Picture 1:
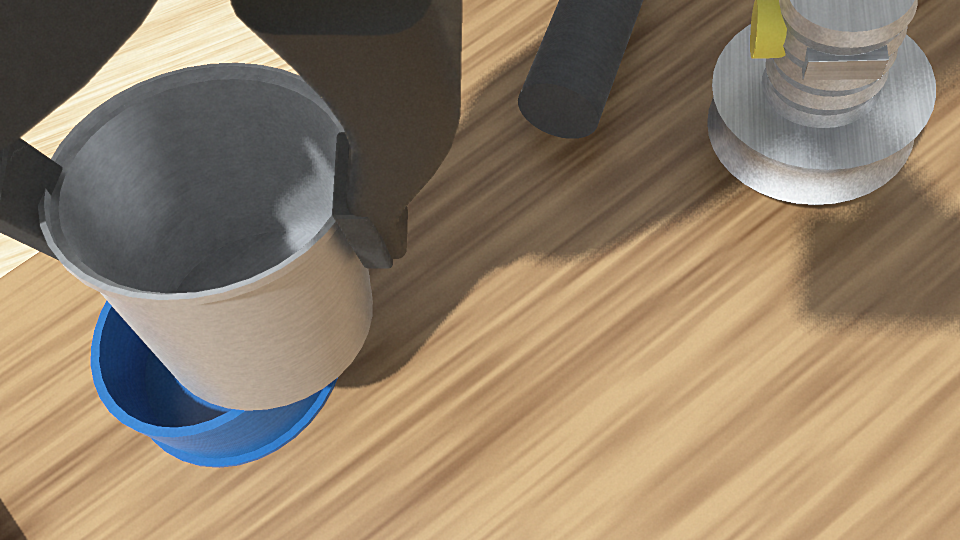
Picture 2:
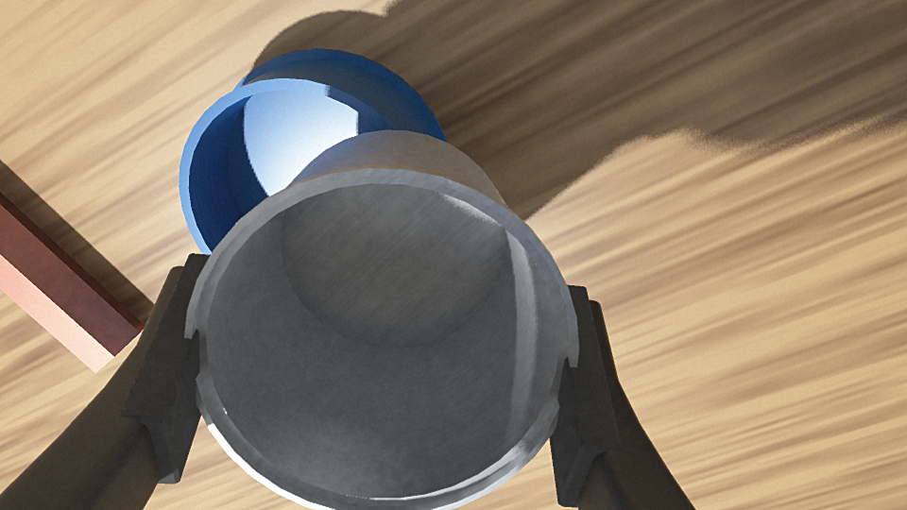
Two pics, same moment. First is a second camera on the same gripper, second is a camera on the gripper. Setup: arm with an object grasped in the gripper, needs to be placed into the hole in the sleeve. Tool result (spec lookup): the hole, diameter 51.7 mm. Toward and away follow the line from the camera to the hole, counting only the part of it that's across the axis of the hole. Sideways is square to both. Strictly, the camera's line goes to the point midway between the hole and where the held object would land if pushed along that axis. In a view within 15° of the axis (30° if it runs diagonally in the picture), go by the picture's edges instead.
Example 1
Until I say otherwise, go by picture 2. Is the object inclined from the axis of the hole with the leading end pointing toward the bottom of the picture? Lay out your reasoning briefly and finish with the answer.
Leading end at (394, 246)
30 mm back along its center line: (389, 304)
If it were straight, that would be at (356, 320)
The difference has a component of 16.7 px toward the top of the picture
At about 5.12 px/mm, that's 16.7 / 5.12 = 3.3 mm
Its rear end leans asin(3.3 / 30) = 6° that way, so its leading end points toward the bottom of the picture
=> yes
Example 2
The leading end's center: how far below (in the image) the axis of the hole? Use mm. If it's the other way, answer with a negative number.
4.4
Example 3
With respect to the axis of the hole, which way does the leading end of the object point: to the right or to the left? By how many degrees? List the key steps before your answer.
Leading end at (394, 246)
30 mm back along its center line: (389, 304)
If it were straight, that would be at (356, 320)
The difference has a component of 33.4 px to the right
At about 5.78 px/mm, that's 33.4 / 5.78 = 5.8 mm
Its rear end leans asin(5.8 / 30) = 11° that way, so its leading end points to the left
=> 11° left
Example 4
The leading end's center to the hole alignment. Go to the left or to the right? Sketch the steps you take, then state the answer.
Leading end at (394, 246), hole at (302, 208)
Gap along the axis ≈ 6.8 mm
Pushed straight in, it lands at (401, 232)
Its miss has a component of 98.1 px to the right
Scale that way ≈ 4.49 px/mm
Offset = 98.1 / 4.49 = 21.8 mm
=> left
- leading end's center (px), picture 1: (268, 313)
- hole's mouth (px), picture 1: (196, 323)
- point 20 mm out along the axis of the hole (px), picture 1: (150, 289)
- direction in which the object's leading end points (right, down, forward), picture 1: [0.00, 0.57, 0.82]
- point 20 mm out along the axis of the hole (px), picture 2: (267, 247)
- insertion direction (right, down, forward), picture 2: [0.14, -0.43, 0.89]
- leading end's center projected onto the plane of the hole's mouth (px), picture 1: (280, 324)
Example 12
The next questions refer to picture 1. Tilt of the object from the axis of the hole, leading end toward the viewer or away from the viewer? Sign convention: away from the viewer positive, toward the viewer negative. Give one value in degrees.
3
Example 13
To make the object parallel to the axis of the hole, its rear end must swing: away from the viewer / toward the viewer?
away
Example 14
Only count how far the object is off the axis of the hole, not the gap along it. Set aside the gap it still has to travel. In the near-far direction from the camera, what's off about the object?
It's too near the camera.
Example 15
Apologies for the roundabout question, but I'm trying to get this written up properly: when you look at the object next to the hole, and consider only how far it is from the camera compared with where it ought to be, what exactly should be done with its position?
Move it farther from the camera
